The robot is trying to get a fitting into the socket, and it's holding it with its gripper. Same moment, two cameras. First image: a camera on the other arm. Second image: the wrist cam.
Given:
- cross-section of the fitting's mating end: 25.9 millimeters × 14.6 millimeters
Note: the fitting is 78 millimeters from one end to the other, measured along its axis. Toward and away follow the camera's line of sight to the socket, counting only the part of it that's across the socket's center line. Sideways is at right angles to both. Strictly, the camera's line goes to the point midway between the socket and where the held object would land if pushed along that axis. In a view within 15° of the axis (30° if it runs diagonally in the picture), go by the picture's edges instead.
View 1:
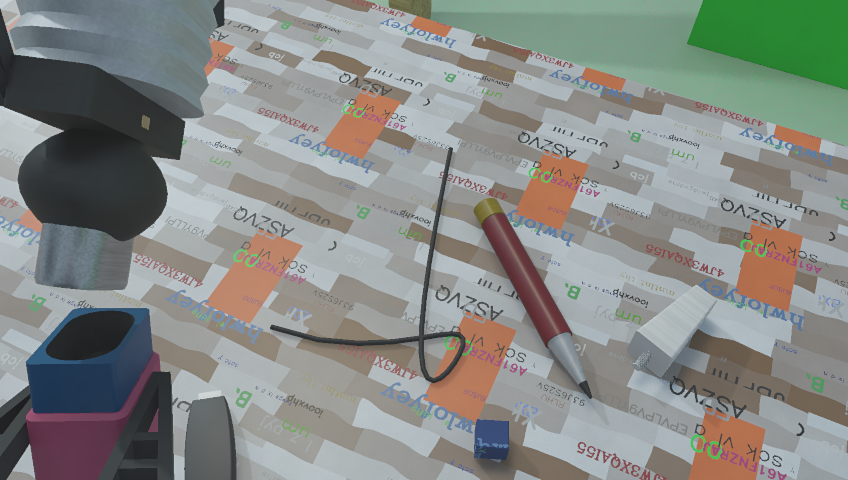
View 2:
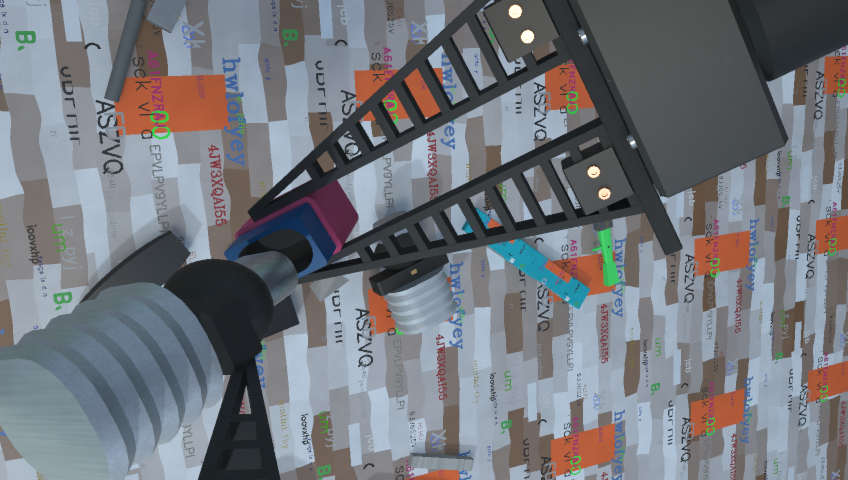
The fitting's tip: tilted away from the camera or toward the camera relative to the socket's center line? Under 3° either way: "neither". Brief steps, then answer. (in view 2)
Tip at (267,273)
50 mm back along its center line: (140,359)
If it were straight, that would be at (200,363)
The difference has a component of 40.8 px away from the camera
At about 3.07 px/mm, that's 40.8 / 3.07 = 13.3 mm
Its tail end leans asin(13.3 / 50) = 15° that way, so its tip points toward the camera
Answer: Toward
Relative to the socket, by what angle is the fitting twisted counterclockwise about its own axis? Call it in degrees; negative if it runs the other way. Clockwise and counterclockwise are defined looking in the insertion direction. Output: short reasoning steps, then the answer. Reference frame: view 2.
Across its tip, its midline runs from (258,253) to (276,293)
Matched to the socket, that would run from (256,253) to (278,292)
So it's rolled about 8° clockwise
Answer: -8
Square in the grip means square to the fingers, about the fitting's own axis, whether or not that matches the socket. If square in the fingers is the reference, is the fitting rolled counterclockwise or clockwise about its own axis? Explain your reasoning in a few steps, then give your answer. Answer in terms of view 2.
Across its tip, its midline runs from (258,253) to (276,293)
Square in the fingers, that would run from (266,254) to (269,292)
So it's rolled about 25° counterclockwise
Answer: Counterclockwise
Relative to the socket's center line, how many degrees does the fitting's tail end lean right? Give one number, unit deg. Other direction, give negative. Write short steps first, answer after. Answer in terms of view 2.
Tip at (267,273)
50 mm back along its center line: (140,359)
If it were straight, that would be at (200,363)
The difference has a component of 51.2 px left
At about 4.02 px/mm, that's 51.2 / 4.02 = 12.7 mm
Its tail end leans asin(12.7 / 50) = 15° that way, so its tip points right
Answer: -15
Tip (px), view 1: (82,286)
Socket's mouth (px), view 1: (92,333)
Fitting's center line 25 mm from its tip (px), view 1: (98,178)
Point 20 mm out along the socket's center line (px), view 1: (83,254)
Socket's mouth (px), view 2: (275,258)
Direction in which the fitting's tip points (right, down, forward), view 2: [0.50, -0.41, 0.77]
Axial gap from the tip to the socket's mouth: 13.1 mm
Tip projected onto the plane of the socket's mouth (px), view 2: (281,255)
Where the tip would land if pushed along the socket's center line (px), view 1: (88,338)
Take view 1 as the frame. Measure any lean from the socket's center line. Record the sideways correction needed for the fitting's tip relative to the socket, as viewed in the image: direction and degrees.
Right, 14°
